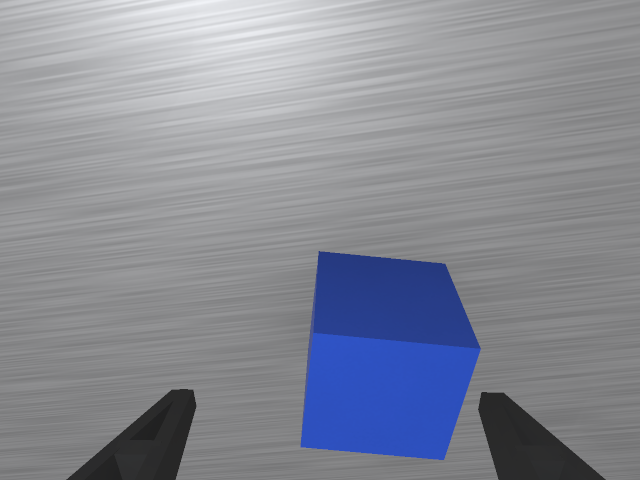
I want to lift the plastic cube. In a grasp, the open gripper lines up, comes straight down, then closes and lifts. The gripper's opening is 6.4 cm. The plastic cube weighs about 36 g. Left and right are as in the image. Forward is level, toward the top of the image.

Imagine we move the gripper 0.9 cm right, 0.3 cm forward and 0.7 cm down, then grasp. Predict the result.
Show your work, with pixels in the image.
Open fingertips: (238, 365) and (512, 367)
Their height above the table: 2.5 cm
Way in: clear.
The fingers overlap it by 0.9 cm from their tips.
Width at the pads: 3.4 cm
Once gripped, the pads press on it about 5° from head-on.
Weight: about 36 g
Center of mass: (377, 349), 0.2 cm horizontally from the middle of where it's gripped
The pads can hold that.
Answer: It's held firmly, and lifts cleanly.

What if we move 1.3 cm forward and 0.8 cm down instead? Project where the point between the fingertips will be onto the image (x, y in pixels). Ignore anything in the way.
(336, 331)

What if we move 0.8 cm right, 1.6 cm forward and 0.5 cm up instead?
(376, 361)
